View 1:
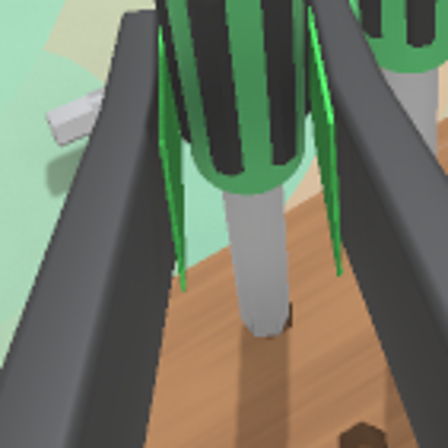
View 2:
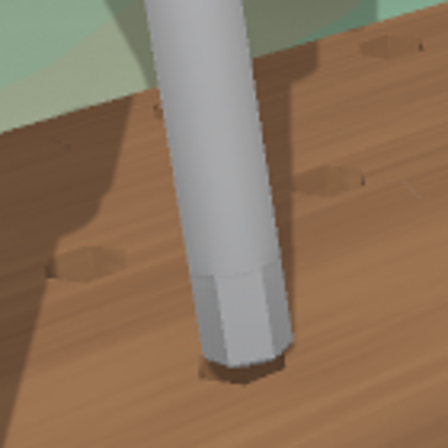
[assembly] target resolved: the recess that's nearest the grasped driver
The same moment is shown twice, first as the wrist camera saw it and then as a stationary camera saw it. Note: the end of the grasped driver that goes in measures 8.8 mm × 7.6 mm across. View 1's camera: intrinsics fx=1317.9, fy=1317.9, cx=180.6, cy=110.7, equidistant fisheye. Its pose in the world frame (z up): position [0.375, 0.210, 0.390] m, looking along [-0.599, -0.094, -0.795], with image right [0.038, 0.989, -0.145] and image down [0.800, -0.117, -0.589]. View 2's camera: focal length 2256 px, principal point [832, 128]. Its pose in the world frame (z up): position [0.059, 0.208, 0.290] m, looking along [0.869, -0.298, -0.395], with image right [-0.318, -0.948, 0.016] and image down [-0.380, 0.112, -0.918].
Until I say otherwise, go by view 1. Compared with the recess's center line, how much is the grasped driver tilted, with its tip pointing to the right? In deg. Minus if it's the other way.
-2
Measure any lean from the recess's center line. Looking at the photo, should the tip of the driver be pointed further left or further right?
It should be pointed further right.
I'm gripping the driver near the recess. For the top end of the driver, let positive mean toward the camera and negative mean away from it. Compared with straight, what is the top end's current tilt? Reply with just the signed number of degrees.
8
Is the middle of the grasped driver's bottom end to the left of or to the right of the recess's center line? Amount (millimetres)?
Left, 0.8 mm
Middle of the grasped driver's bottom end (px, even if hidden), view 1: [265, 317]
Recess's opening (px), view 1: [269, 316]
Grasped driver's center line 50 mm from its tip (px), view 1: [253, 200]
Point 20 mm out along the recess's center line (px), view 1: [259, 262]
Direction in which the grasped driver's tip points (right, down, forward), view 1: [0.09, 0.48, 0.87]
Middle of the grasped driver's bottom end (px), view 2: [249, 353]
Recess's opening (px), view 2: [242, 362]
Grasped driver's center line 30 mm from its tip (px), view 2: [203, 64]
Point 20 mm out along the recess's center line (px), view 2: [224, 180]
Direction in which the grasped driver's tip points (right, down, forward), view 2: [0.07, 0.95, 0.29]
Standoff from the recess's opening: 0.7 mm
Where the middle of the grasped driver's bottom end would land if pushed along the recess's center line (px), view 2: [249, 359]
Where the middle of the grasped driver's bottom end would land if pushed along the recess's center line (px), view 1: [265, 318]
